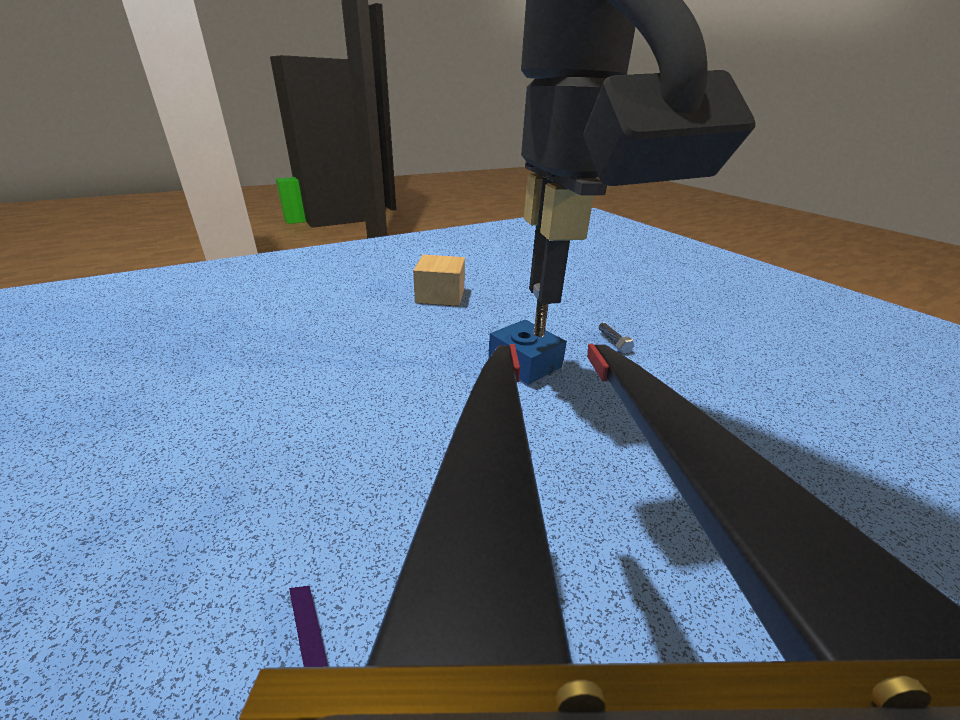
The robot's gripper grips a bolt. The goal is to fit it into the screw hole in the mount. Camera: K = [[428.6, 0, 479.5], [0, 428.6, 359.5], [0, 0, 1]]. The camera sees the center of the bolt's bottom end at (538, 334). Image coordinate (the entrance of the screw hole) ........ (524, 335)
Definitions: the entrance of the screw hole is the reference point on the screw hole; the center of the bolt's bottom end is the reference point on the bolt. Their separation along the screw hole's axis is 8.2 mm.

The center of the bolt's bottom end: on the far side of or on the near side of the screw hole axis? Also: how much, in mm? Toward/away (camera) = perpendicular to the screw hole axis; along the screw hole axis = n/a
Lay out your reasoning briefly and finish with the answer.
Lower end at (538, 334), screw hole at (524, 335)
Gap along the axis ≈ 8.2 mm
Pushed straight in, it lands at (537, 344)
Its miss has a component of 7.7 px to the near side
Scale that way ≈ 0.7 px/mm
Offset = 7.7 / 0.7 = 11.0 mm
Answer: Near side, 11.0 mm
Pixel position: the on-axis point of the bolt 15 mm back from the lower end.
(541, 315)
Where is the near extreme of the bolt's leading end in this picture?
(538, 337)
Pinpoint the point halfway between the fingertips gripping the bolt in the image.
(544, 296)
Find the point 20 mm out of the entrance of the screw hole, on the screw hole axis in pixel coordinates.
(526, 310)
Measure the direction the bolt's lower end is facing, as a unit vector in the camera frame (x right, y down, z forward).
[-0.02, 0.80, 0.59]
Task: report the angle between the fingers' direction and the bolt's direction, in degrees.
5°
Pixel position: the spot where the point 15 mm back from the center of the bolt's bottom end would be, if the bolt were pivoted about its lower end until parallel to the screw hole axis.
(541, 314)
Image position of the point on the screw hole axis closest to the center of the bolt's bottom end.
(525, 325)
